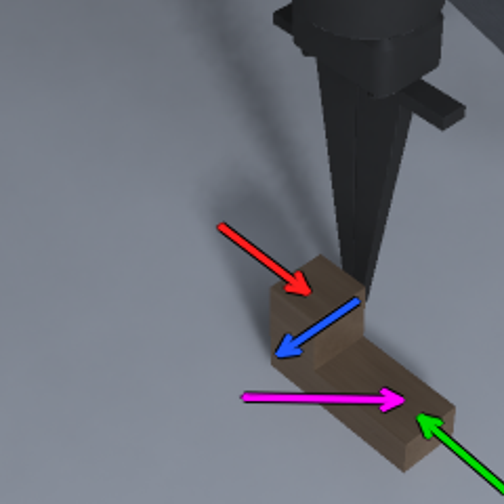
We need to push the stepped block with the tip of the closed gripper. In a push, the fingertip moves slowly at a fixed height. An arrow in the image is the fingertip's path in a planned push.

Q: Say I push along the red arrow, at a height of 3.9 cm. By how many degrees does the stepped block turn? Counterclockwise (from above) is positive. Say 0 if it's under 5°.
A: 0
